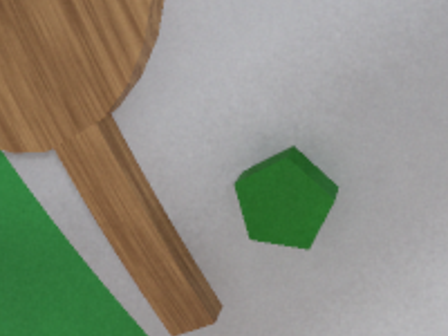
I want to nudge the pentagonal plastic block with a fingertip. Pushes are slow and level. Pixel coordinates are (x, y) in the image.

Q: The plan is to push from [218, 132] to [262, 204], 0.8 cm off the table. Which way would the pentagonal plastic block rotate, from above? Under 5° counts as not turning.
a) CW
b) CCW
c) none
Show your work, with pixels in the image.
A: In the image, it goes mostly down.
The center of mass is at [285, 200].
The push's line passes left of the center of mass.
Pushing down, left of the center of mass, turns it counterclockwise.
Answer: b
